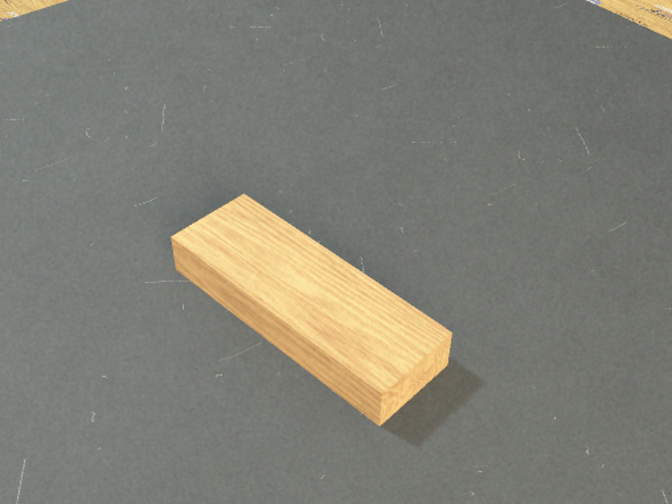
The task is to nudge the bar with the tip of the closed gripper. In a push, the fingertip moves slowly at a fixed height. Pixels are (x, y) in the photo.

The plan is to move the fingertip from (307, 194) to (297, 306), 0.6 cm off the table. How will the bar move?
It slides, and turns counterclockwise by about 25° (seen from above).
